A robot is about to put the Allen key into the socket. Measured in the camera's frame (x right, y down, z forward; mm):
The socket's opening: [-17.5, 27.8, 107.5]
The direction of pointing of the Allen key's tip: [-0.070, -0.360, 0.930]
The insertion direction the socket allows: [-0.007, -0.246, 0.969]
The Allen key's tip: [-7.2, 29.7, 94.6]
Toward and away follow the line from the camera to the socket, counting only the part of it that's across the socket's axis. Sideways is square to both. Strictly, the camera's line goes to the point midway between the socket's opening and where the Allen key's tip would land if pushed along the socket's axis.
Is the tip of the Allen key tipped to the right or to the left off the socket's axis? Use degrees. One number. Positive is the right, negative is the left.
-5
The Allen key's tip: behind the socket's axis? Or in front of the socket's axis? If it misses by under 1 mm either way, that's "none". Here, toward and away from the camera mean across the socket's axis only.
in front
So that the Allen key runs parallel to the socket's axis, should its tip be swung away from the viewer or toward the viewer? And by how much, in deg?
away, 6°
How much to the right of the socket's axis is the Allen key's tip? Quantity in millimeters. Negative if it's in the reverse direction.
10
